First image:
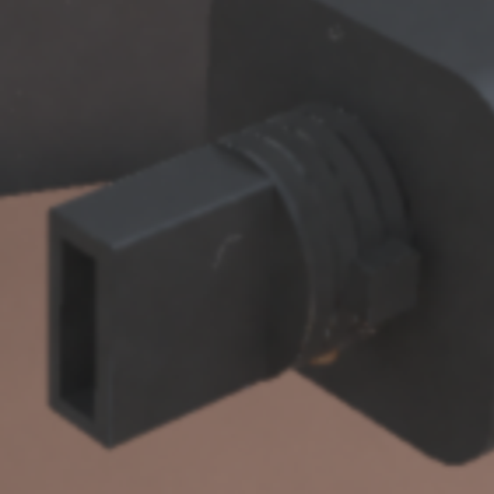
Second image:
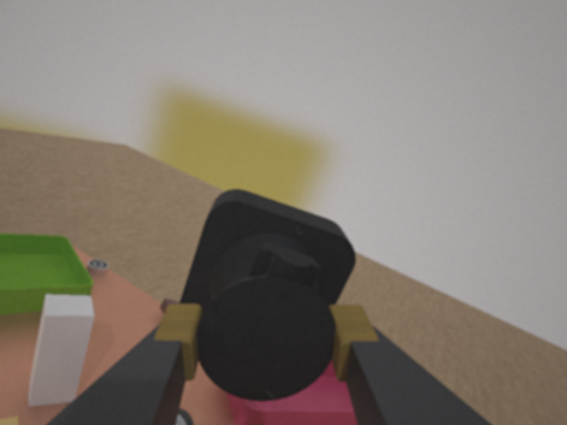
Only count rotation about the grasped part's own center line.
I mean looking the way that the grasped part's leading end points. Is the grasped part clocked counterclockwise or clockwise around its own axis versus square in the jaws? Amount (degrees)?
19.5° clockwise
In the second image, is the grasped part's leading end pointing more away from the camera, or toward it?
Away
